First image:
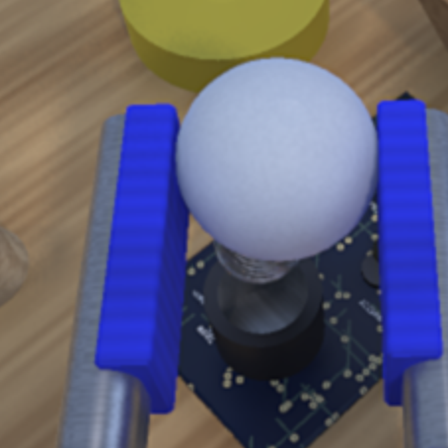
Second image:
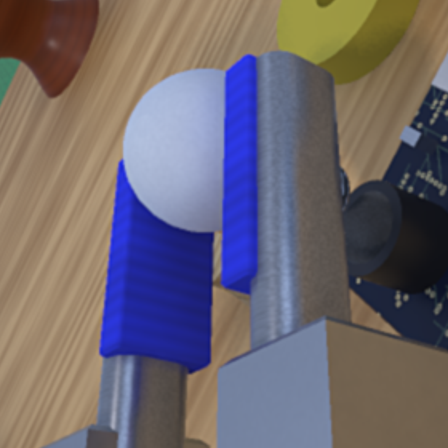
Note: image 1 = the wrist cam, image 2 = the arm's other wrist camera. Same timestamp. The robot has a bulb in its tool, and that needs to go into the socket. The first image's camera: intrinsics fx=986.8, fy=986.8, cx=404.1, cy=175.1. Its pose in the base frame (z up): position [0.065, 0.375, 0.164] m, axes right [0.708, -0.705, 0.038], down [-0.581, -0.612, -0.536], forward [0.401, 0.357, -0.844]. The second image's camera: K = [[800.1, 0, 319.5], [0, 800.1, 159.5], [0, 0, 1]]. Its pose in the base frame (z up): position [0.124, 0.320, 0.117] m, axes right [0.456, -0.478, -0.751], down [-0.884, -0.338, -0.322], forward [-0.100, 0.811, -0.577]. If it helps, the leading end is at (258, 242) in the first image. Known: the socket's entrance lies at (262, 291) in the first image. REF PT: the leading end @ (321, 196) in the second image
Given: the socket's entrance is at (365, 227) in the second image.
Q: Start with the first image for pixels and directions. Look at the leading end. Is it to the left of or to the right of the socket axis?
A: Right
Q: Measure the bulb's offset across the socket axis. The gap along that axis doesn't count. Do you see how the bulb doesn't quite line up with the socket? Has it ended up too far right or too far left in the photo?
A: It's ended up too far right.
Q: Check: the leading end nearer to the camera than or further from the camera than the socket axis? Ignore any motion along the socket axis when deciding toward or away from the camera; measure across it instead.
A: Further
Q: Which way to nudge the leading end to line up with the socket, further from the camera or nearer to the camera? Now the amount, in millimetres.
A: Nearer, 3.0 mm
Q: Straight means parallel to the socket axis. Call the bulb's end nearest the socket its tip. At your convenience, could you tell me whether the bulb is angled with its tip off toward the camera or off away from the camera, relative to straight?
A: Away
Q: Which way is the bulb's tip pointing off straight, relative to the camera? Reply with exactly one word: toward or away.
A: away
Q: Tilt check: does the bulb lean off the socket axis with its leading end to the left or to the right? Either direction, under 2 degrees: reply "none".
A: Left
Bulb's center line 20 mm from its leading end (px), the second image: (249, 167)
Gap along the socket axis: 11.0 mm
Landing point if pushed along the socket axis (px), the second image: (364, 213)
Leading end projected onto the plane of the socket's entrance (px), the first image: (264, 274)
